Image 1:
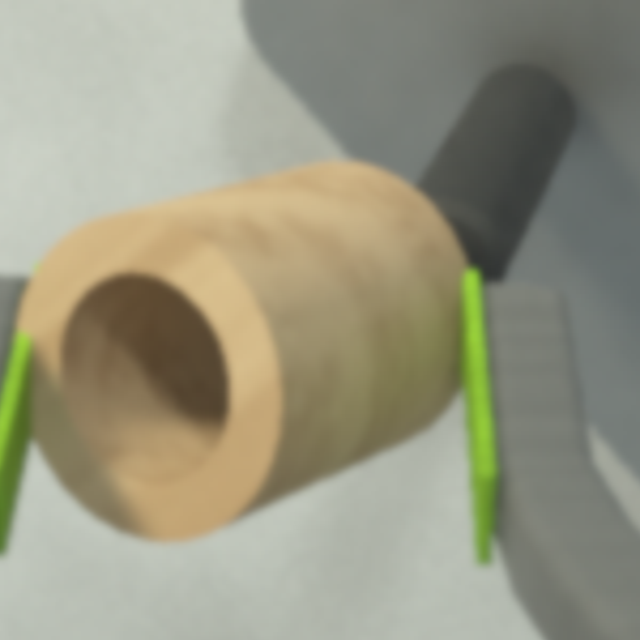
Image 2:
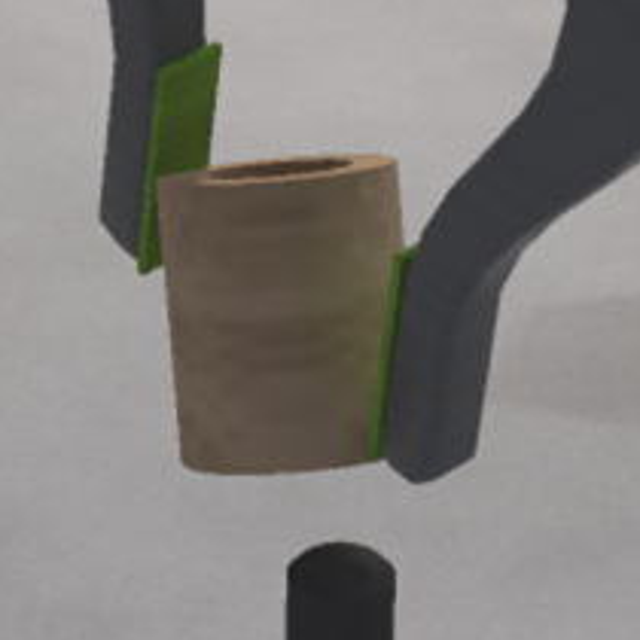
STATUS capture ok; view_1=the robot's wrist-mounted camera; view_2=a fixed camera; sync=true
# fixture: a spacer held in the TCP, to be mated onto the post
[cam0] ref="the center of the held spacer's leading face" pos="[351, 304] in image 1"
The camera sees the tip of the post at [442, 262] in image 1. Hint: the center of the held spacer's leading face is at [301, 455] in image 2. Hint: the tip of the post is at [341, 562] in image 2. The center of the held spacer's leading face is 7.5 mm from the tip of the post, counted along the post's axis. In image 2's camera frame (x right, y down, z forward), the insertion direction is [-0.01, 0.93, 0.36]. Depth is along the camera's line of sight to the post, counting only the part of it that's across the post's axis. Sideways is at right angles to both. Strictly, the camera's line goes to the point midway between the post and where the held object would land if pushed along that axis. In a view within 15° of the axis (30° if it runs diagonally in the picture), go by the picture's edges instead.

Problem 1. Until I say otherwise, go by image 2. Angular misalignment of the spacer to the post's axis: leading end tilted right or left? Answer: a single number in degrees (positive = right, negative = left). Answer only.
6
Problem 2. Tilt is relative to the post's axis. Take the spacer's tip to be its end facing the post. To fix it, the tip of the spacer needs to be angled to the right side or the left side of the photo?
It needs to be angled to the left side.
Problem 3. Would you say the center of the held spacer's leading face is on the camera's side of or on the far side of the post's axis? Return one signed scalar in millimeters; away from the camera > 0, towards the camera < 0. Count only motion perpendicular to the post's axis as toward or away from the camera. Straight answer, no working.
2.7
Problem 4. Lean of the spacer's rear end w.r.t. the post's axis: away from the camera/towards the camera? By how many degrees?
20° away
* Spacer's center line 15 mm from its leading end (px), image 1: [212, 353]
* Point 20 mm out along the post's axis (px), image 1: [368, 396]
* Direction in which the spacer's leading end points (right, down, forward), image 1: [0.53, -0.08, 0.84]
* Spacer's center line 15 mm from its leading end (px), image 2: [284, 256]
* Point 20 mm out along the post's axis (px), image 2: [346, 322]
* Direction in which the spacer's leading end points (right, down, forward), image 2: [0.09, 1.00, 0.02]
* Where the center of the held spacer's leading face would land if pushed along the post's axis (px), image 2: [300, 544]
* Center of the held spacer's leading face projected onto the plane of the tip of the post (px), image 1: [380, 258]
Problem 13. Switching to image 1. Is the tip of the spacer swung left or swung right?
It's swung right.
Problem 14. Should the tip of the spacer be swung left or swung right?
It should be swung left.
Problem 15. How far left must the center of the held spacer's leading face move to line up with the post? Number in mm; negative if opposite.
-3.6
